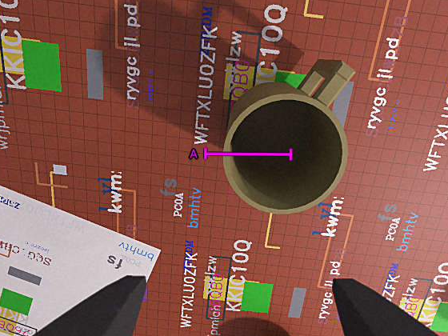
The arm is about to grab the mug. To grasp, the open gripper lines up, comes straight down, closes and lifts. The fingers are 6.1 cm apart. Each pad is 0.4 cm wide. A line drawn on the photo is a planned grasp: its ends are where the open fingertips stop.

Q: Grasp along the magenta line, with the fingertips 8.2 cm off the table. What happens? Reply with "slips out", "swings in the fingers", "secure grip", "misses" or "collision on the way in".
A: secure grip
